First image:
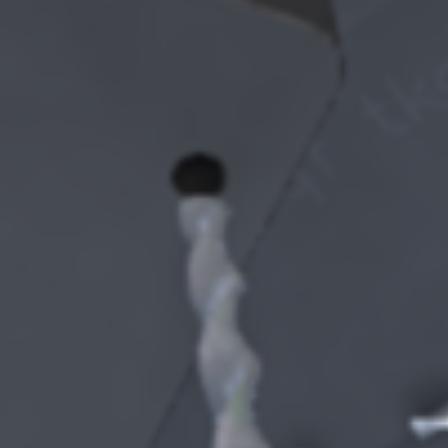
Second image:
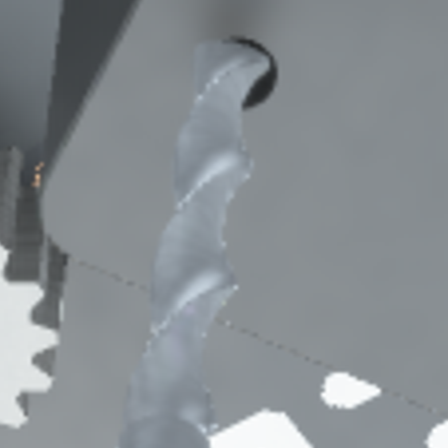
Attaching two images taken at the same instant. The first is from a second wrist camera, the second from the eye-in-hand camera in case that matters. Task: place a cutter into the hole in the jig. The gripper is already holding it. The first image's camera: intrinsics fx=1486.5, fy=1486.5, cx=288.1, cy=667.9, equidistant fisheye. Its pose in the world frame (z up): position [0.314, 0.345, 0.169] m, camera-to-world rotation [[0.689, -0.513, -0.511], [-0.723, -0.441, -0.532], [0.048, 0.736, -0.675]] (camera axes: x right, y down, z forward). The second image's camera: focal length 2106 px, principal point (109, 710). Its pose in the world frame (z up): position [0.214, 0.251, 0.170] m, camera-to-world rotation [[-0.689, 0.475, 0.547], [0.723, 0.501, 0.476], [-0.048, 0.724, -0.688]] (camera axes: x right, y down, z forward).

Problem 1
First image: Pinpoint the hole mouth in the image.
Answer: (199, 177)
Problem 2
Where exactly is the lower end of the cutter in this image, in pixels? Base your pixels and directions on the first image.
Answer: (204, 207)
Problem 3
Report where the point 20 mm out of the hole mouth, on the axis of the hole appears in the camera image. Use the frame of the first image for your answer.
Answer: (198, 292)
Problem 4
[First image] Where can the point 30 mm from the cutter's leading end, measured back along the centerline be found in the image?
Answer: (236, 403)
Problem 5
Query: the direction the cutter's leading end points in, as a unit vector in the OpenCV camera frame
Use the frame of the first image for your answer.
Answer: [-0.12, -0.74, 0.66]
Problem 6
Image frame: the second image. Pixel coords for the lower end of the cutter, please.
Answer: (231, 58)
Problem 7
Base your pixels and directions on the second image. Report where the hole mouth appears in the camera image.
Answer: (237, 74)
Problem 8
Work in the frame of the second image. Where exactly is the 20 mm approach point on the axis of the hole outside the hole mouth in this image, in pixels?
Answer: (235, 251)
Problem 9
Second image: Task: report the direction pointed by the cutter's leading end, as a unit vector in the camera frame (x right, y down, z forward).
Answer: [0.12, -0.71, 0.69]
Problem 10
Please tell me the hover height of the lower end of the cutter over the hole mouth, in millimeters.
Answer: 1.9 mm
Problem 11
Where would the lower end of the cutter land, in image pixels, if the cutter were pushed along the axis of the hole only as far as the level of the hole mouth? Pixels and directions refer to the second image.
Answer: (232, 43)
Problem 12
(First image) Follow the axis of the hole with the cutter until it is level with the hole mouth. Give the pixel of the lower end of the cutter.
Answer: (204, 197)
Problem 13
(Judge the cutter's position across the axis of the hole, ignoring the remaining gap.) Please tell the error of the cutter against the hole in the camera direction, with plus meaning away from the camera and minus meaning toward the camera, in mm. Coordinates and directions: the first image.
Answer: +2.2 mm
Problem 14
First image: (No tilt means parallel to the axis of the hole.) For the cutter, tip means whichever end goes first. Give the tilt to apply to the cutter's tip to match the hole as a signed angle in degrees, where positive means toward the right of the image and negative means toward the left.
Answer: +4.4°
